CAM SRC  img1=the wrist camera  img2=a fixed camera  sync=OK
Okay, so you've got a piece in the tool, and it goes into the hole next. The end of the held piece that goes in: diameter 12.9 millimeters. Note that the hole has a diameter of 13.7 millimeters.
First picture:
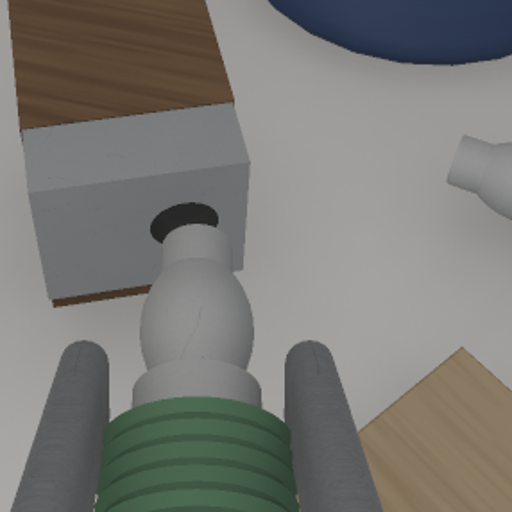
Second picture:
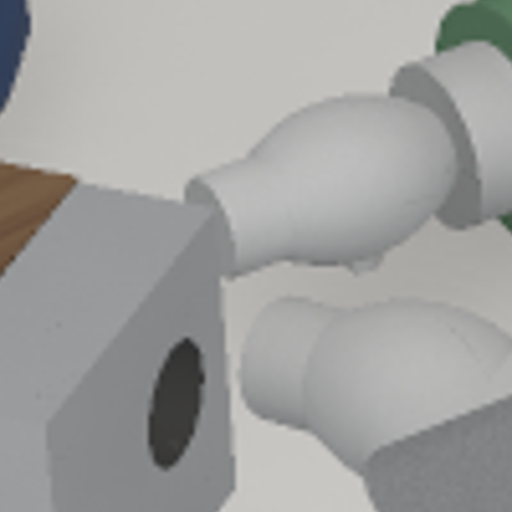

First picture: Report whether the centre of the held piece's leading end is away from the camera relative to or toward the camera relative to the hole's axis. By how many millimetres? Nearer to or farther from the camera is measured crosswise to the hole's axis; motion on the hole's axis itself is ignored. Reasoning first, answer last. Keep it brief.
The first picture: tip at (196, 245), hole at (184, 224)
The second picture: tip at (273, 356), hole at (176, 404)
Let g be the gap along the axis, d the offset away from the first picture's camera, and s the offset to the right in the first picture
s ≈ 1.4 mm
In the first picture it looks 4.2 mm out along the axis: 0.8 g + 0.59 d = 4.2
In the second picture it looks -6.8 mm across the axis (down is positive): 0.7 d - 0.71 s = -6.8
Solving: g = 11.4 mm, d = -8.3 mm
Answer: toward, 8.3 mm

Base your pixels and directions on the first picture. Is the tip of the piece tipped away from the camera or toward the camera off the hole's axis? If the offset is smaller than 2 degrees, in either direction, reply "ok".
away

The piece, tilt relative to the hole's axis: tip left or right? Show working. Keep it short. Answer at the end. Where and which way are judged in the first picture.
Tip at (196, 245)
30 mm back along its center line: (196, 390)
If it were straight, that would be at (230, 393)
The difference has a component of 32.3 px left
At about 6.17 px/mm, that's 32.3 / 6.17 = 5.2 mm
Its rear end leans asin(5.2 / 30) = 10° that way, so its tip points right
Answer: right

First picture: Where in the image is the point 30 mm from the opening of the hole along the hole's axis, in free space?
(214, 358)

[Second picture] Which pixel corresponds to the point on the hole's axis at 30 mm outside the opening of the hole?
(447, 460)

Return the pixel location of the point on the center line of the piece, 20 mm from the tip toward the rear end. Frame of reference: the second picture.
(439, 403)

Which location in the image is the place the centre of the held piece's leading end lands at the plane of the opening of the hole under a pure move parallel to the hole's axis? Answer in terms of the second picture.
(172, 335)

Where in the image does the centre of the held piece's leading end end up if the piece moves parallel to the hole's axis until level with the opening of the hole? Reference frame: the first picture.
(186, 198)

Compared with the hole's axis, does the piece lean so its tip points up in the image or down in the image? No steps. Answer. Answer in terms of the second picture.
up

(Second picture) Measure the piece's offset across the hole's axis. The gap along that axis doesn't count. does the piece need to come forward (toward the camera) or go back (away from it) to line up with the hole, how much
back, 4.8 mm
